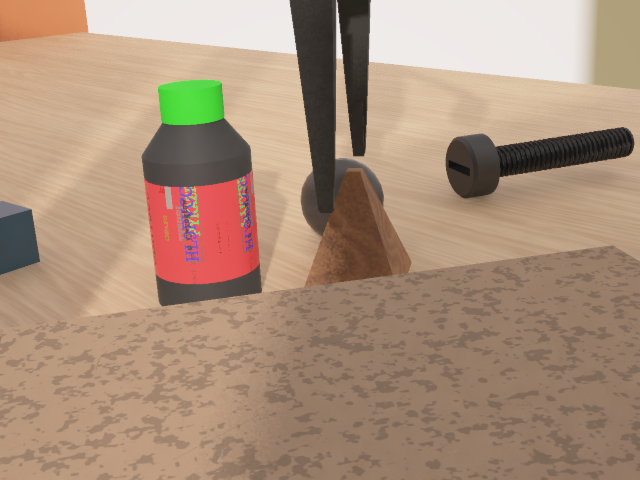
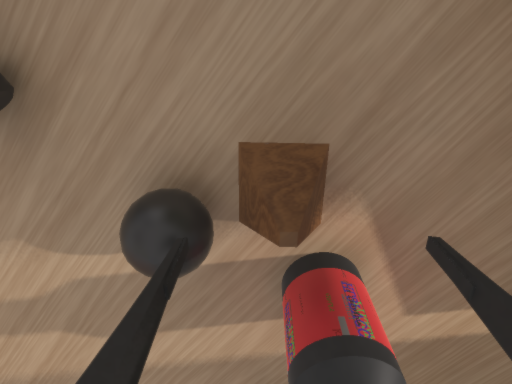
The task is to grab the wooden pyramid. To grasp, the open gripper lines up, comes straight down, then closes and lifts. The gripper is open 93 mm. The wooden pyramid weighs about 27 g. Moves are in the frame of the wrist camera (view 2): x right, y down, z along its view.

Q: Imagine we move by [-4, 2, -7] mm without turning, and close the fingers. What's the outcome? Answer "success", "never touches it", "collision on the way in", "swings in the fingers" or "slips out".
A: never touches it

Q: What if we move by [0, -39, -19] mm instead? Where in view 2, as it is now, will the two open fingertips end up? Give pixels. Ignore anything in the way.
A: [176, 135] and [458, 131]

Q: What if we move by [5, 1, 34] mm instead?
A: [213, 234] and [400, 234]
